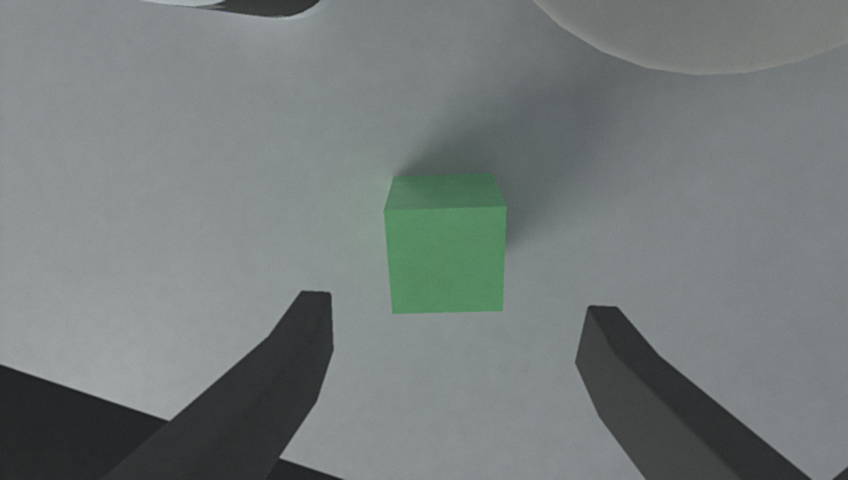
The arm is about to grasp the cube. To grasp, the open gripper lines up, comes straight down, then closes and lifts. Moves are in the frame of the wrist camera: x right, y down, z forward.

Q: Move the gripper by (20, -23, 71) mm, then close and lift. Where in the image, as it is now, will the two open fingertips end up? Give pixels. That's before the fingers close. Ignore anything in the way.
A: (415, 237) and (570, 245)

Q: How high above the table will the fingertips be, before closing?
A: 23 mm

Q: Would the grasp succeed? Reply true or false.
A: false
